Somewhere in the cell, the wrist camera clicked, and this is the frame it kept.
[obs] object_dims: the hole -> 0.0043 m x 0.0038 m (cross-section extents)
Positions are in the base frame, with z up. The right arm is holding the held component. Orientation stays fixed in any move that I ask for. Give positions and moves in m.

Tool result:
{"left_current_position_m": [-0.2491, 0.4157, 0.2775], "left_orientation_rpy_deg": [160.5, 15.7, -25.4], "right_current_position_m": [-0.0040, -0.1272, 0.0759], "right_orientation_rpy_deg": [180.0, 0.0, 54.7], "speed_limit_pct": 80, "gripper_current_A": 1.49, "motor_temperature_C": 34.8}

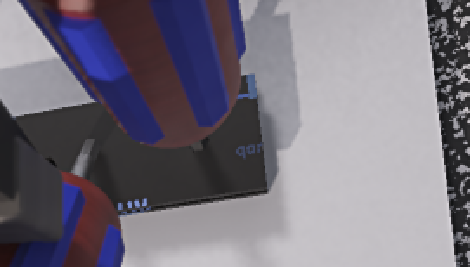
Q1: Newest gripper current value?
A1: 1.49 A
